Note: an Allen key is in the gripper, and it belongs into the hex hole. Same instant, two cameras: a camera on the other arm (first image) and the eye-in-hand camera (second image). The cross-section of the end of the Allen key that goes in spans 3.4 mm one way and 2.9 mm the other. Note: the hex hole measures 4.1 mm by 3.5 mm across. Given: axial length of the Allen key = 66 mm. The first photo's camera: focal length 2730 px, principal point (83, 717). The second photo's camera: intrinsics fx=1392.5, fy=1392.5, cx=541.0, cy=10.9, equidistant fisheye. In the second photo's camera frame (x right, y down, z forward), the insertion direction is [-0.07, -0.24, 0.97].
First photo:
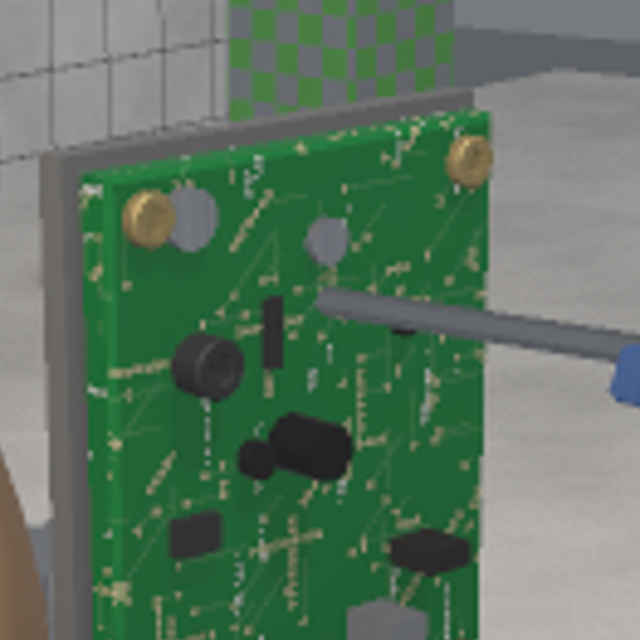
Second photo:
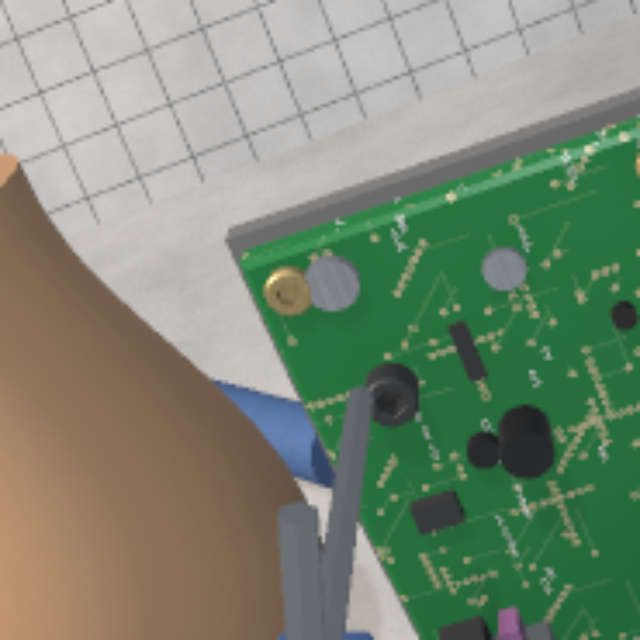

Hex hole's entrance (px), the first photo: (222, 370)
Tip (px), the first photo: (324, 300)
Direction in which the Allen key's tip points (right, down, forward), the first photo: [-0.61, -0.22, 0.76]
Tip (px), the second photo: (360, 397)
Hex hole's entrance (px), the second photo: (390, 404)
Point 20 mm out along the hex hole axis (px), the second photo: (386, 483)
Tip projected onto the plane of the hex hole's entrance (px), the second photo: (367, 333)
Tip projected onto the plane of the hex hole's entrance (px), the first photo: (227, 277)
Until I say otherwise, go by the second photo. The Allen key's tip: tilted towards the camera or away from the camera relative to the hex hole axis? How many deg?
Away, 2.9°
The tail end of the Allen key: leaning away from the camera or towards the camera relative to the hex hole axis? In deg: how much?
Towards, 2.9°
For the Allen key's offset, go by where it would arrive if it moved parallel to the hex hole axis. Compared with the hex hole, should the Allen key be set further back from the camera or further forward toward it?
Further back
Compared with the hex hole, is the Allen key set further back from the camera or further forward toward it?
Further forward
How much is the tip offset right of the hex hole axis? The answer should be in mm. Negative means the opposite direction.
-3.9
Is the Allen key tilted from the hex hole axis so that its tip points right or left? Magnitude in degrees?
Right, 1.2°
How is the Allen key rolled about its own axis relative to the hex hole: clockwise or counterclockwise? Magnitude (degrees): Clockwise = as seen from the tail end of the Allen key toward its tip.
Hard to tell from this view: somewhere between 42.0° clockwise and 3.0° clockwise. A closer look or another angle would help.
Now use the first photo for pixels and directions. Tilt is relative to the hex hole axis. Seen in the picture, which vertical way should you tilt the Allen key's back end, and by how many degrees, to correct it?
Down, 3.0°
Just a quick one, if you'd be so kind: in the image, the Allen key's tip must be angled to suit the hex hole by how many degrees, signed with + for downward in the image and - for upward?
-3.0°
